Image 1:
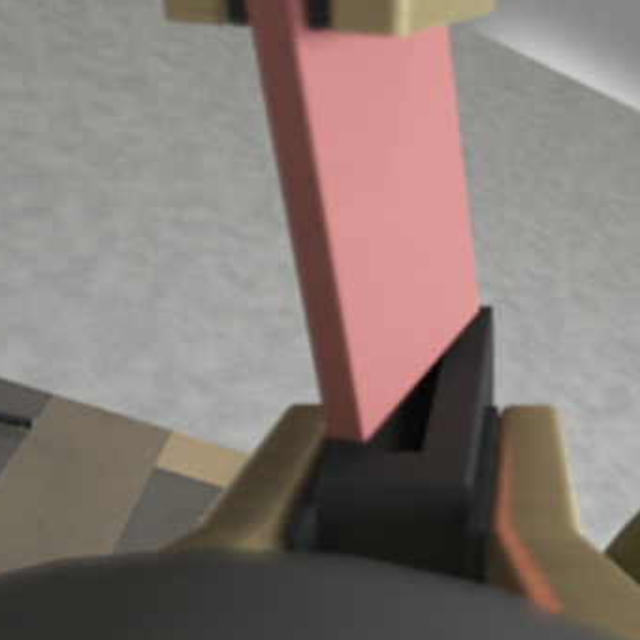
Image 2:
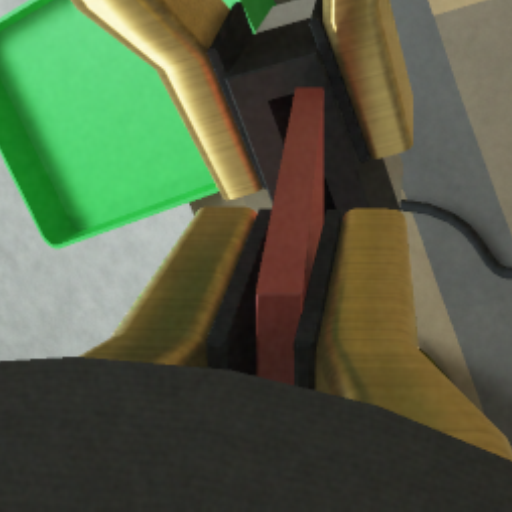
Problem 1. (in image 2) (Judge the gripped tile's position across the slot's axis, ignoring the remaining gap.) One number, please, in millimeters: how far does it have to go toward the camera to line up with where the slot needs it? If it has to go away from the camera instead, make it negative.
-2 mm
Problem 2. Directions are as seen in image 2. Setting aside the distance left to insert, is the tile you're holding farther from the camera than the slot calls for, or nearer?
Nearer
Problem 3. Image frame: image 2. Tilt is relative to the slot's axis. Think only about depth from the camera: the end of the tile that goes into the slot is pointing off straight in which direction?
Away from the camera
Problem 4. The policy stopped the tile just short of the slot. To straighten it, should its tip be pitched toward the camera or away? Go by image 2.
Its tip should be pitched toward the camera.
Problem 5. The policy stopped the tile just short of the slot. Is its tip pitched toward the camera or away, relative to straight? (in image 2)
Its tip is pitched away from the camera.
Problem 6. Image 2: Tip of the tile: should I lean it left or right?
Right.
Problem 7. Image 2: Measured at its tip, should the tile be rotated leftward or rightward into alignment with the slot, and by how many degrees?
Rightward, 4°
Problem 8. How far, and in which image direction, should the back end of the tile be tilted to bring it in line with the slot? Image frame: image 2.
4° to the left
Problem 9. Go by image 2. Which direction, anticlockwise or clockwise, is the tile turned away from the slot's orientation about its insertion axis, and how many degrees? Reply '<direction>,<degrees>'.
clockwise,18
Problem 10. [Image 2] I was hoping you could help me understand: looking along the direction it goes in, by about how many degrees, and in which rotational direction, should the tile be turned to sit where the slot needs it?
18° counterclockwise
